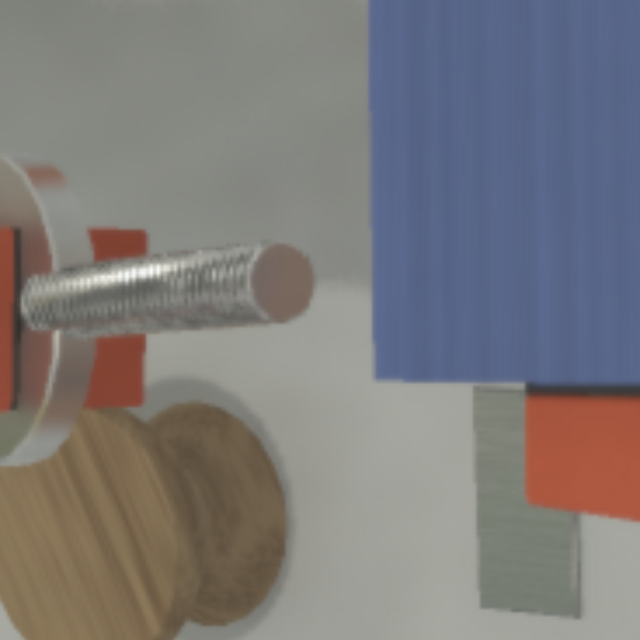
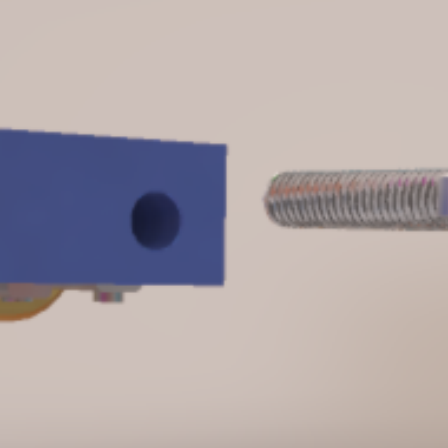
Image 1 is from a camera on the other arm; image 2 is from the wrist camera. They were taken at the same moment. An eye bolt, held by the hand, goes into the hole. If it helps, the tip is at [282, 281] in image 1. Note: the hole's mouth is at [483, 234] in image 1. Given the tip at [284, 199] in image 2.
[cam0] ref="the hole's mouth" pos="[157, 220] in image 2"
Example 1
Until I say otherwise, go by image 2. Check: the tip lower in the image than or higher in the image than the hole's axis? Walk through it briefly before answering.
Tip at [284, 199], hole at [157, 220]
Gap along the axis ≈ 20.4 mm
Pushed straight in, it lands at [177, 202]
Its miss has a component of 17.7 px toward the top of the picture
Scale that way ≈ 8.95 px/mm
Offset = 17.7 / 8.95 = 2.0 mm
So: higher
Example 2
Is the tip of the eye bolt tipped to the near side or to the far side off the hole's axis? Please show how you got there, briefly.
If it were straight, the eye bolt would be seen about 36° from end-on
It's seen about 38° from end-on
Its tail end leans 38 - 36 = 2° to the far side, so its tip points to the near side
So: near side
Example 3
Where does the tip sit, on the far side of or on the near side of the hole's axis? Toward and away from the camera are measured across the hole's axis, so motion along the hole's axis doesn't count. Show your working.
Image 2: tip at [284, 199], hole at [157, 220]
Image 1: tip at [282, 281], hole at [483, 234]
Let g be the gap along the axis, d the offset away from image 2's camera, and s the offset downward in image 2
s ≈ -2.0 mm
In image 2 it looks 13.2 mm out along the axis: 0.54 g + 0.84 d + 0.01 s = 13.2
In image 1 it looks 2.5 mm across the axis (down is positive): 0.99 d + 0.11 s = 2.5
Solving: g = 20.2 mm, d = 2.7 mm
So: far side
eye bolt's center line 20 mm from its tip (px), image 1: [140, 295]
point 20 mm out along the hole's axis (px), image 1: [310, 244]
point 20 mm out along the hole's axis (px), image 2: [261, 219]
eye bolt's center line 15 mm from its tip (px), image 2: [378, 199]
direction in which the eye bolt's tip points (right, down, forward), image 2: [-0.65, -0.05, 0.76]
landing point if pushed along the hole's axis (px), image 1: [458, 275]
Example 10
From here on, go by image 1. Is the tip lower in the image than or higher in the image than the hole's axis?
lower
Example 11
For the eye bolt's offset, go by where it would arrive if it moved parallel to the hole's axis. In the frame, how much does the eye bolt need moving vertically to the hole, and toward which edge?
2.5 mm, toward the top edge
